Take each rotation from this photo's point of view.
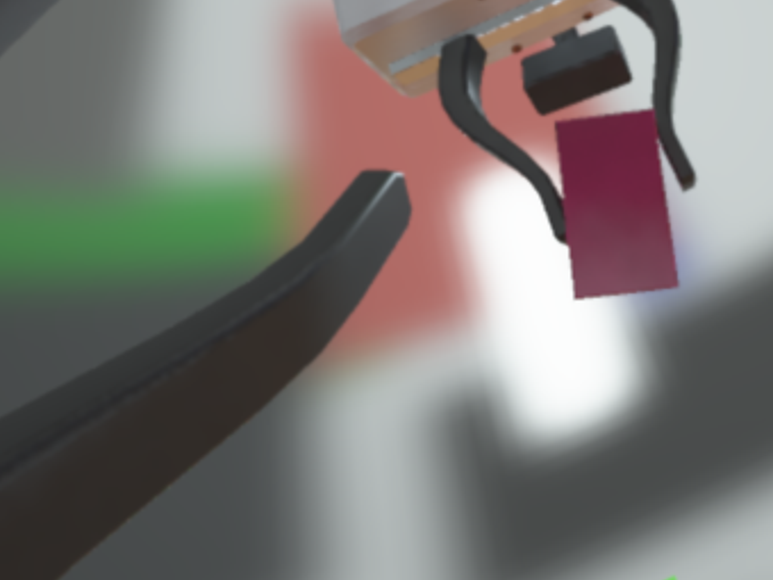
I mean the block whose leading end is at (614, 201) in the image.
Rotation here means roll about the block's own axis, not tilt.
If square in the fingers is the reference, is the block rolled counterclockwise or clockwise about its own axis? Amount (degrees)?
17.1 deg clockwise
